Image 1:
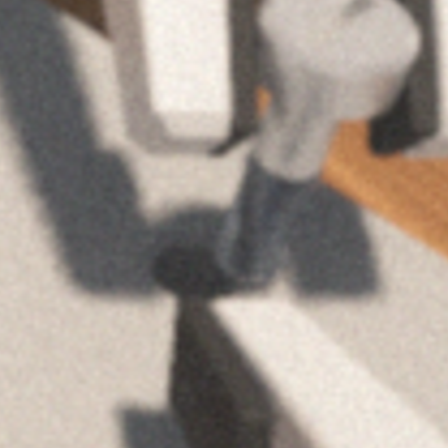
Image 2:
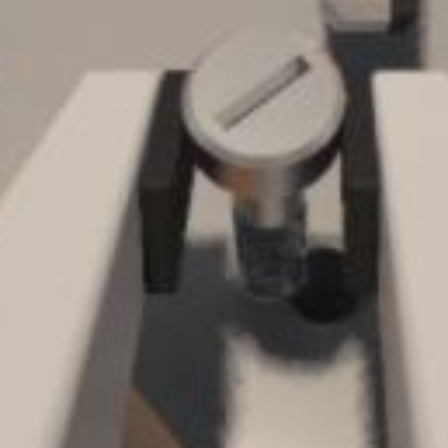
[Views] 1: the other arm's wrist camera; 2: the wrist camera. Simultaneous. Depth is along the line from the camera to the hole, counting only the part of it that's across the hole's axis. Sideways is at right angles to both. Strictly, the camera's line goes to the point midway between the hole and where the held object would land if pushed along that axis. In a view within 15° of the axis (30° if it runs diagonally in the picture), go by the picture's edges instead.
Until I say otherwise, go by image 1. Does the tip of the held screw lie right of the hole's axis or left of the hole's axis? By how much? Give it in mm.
4.1 mm right
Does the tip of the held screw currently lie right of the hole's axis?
yes
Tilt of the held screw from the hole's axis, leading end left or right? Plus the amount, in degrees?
1 degree left
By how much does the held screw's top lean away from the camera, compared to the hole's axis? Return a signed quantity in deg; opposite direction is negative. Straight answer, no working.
-2
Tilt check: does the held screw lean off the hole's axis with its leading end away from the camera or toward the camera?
away
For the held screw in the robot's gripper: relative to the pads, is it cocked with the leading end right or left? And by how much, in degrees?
0 degrees
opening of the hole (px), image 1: (193, 266)
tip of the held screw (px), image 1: (248, 257)
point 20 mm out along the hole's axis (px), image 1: (245, 102)
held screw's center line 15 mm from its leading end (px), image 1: (293, 140)
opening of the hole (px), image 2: (324, 280)
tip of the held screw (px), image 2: (272, 271)
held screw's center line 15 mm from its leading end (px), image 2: (267, 184)
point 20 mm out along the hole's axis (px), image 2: (327, 170)
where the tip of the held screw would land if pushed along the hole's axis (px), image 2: (272, 278)
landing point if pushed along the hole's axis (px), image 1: (244, 268)
